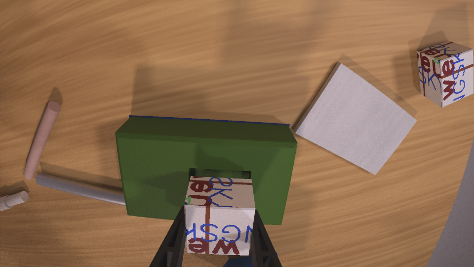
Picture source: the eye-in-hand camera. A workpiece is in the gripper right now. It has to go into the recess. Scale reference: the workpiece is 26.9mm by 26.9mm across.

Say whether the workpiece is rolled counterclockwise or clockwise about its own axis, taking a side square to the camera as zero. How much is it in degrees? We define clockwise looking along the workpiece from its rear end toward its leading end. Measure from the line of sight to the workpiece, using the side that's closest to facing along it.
0°

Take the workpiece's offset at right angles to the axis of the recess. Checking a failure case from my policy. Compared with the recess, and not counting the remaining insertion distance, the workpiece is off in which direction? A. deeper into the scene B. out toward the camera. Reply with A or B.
B

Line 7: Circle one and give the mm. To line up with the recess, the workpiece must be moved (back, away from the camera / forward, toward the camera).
Back, away from the camera, 1 mm

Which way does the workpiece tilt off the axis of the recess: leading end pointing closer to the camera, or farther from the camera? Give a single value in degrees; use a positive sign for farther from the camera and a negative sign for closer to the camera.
0
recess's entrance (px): x=218, y=195
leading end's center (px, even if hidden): x=219, y=201
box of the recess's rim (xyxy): [188, 167, 251, 219]
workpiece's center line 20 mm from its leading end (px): x=218, y=230
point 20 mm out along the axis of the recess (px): x=217, y=222
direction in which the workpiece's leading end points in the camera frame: [-0.02, -0.38, 0.92]
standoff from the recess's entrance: 7 mm
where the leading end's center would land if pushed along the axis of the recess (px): x=220, y=193
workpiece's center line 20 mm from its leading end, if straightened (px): x=218, y=230
